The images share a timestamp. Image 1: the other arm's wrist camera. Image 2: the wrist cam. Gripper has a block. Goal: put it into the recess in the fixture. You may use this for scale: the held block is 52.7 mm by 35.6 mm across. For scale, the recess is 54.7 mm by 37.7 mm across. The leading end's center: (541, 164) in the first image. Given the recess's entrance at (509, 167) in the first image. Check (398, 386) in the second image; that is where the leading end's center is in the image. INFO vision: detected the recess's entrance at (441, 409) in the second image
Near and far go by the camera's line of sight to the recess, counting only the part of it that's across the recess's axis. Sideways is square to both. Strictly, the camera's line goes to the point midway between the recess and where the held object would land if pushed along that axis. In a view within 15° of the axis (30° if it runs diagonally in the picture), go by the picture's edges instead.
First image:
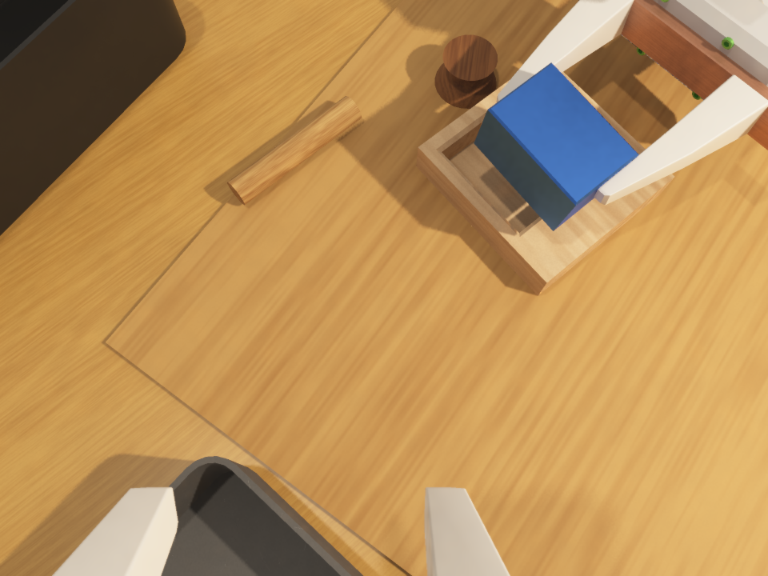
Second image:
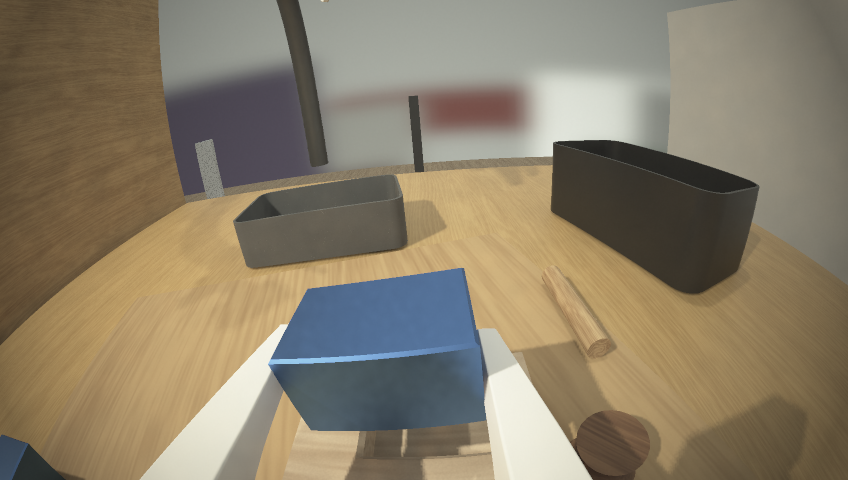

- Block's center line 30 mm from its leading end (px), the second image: (374, 316)
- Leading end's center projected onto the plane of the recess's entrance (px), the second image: (404, 416)
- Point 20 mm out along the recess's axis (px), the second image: (439, 374)
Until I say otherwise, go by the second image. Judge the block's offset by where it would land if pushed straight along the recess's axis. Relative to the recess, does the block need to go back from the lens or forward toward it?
Back from the lens, 1.1 mm.
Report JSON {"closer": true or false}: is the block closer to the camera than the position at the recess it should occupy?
{"closer": true}
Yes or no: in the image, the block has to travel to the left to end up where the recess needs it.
No
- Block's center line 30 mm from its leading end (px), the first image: (562, 132)
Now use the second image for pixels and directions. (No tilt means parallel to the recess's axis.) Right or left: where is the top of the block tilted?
left
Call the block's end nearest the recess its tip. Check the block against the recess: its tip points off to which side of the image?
Right
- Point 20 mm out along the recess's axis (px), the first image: (517, 145)
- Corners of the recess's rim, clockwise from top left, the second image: (373, 375), (506, 367), (525, 444), (361, 453)
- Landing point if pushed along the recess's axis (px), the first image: (533, 183)
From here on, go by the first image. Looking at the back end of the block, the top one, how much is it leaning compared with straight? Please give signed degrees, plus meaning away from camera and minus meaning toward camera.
-2.5°
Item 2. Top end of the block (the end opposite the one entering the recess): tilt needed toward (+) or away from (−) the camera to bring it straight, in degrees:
-2.5°
